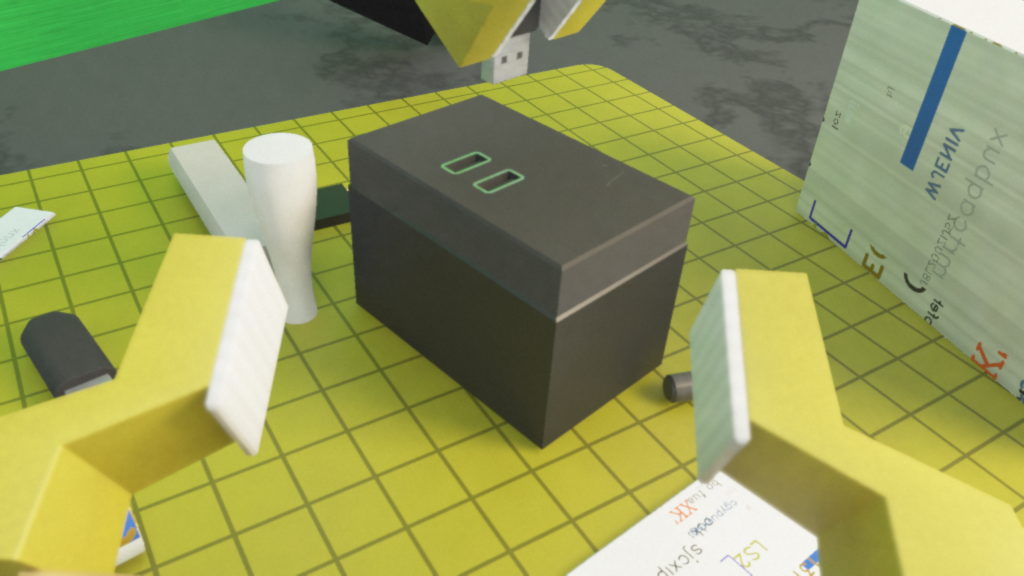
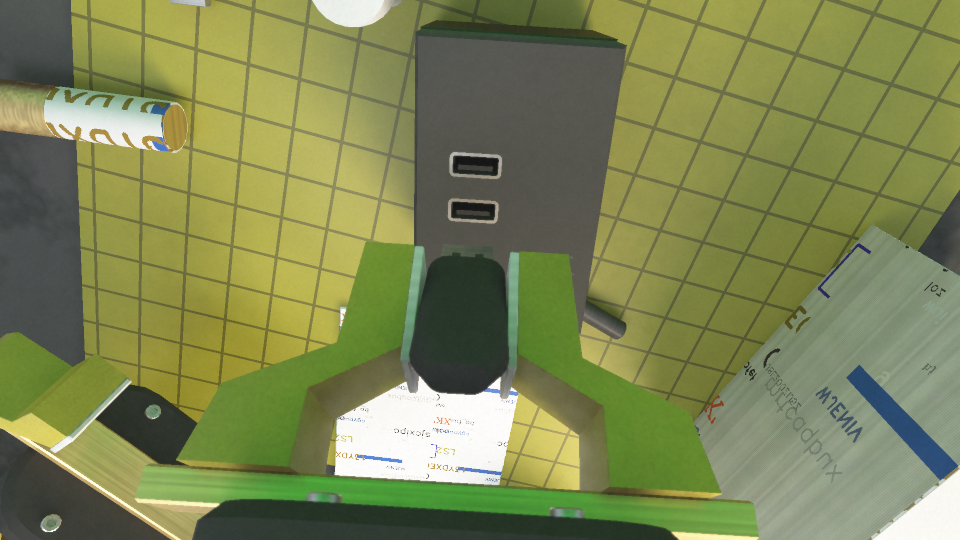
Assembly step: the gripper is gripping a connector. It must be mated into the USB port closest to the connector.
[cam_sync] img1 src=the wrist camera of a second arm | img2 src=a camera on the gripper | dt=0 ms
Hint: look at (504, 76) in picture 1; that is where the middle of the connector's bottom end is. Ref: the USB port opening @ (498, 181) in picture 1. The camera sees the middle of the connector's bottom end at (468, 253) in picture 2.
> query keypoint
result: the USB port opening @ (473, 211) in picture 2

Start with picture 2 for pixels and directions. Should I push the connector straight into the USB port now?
Yes. It's lined up and straight, so guide it straight in.
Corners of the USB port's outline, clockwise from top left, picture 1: (475, 184), (509, 170), (521, 177), (488, 192)
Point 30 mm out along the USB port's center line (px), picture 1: (504, 75)
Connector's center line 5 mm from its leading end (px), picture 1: (505, 57)
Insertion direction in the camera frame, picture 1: [-0.05, 0.80, 0.59]
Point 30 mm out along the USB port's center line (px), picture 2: (468, 254)
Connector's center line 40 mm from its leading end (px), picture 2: (459, 348)
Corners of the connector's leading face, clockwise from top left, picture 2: (443, 243), (493, 246), (492, 263), (442, 260)
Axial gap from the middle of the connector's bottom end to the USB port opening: 29.7 mm
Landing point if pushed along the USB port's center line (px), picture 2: (472, 210)
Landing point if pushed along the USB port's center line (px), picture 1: (498, 181)
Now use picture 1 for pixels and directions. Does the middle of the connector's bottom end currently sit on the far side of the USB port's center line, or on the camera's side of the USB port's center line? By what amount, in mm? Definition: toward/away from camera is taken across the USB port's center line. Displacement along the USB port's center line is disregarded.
0.0 mm
